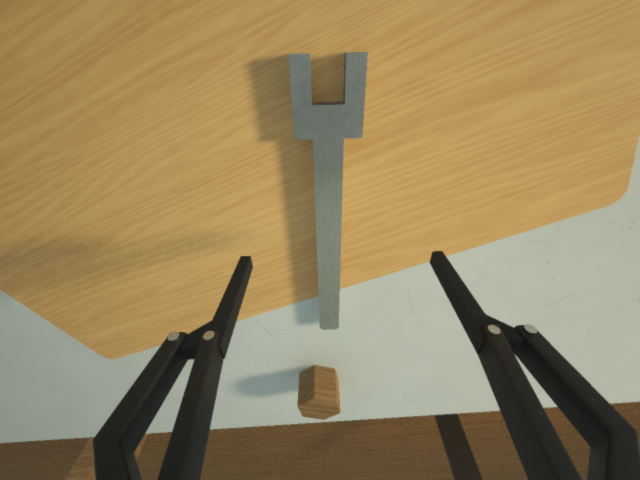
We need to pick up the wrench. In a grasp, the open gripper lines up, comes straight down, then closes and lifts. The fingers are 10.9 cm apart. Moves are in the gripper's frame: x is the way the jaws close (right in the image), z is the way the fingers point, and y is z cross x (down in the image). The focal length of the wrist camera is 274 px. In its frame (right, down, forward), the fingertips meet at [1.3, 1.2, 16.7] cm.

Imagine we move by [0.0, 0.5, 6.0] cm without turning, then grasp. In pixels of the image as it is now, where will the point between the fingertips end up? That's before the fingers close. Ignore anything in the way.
[336, 217]

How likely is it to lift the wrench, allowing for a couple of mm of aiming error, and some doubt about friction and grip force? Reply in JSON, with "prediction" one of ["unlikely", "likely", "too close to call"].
{"prediction": "likely"}

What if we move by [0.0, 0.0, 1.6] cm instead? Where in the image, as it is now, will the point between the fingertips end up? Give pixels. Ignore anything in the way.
[339, 244]

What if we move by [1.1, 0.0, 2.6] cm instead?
[354, 235]

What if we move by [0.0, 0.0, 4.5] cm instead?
[337, 221]

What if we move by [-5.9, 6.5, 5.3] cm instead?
[271, 280]

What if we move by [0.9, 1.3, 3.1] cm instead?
[350, 246]

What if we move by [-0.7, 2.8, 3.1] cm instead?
[328, 263]

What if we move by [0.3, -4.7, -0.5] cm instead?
[349, 191]

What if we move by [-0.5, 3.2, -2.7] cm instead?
[334, 330]
